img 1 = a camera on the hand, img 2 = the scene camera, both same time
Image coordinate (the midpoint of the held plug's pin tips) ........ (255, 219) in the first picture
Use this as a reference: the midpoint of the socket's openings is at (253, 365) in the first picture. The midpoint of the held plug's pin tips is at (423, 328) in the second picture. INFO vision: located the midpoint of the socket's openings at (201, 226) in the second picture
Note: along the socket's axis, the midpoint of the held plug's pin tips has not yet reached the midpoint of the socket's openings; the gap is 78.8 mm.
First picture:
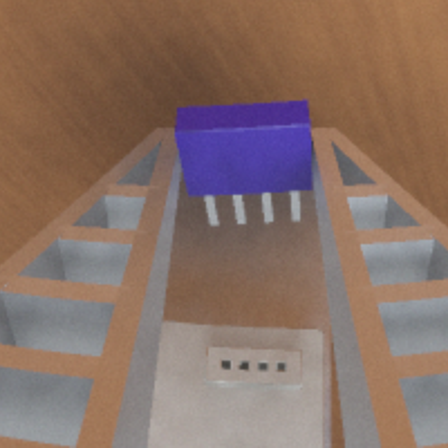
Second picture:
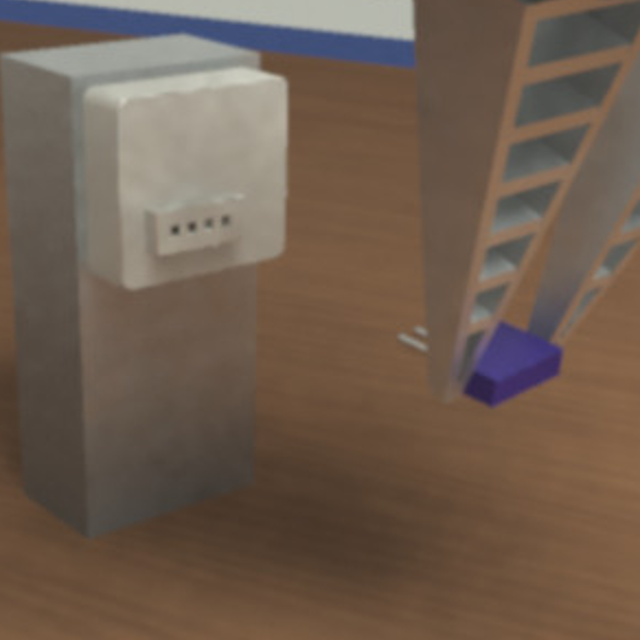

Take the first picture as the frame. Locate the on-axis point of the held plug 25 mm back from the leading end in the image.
(243, 128)
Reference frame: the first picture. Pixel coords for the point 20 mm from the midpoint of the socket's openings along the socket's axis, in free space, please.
(253, 342)
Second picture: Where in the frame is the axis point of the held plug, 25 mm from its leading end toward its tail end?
(517, 372)
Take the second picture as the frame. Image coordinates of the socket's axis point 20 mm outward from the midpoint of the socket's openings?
(251, 246)
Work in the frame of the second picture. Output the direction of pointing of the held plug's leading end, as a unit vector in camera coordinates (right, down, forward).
[-0.69, -0.39, 0.61]
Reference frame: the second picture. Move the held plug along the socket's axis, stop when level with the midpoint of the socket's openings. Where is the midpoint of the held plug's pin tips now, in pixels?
(200, 237)
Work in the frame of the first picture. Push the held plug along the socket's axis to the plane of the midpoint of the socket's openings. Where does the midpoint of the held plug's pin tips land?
(255, 356)
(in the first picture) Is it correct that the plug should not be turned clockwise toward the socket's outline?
No
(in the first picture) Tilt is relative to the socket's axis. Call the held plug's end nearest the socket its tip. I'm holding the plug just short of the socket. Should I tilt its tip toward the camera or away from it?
Away from the camera.
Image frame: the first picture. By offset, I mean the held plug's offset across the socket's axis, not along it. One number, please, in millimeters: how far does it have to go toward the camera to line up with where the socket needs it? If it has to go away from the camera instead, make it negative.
+3 mm
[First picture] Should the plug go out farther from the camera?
No
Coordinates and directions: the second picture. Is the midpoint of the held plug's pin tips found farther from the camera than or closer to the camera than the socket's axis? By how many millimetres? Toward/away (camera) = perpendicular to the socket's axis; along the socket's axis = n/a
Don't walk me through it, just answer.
Farther, 1 mm
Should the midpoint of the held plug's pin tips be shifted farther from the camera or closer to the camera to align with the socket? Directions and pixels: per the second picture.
Closer
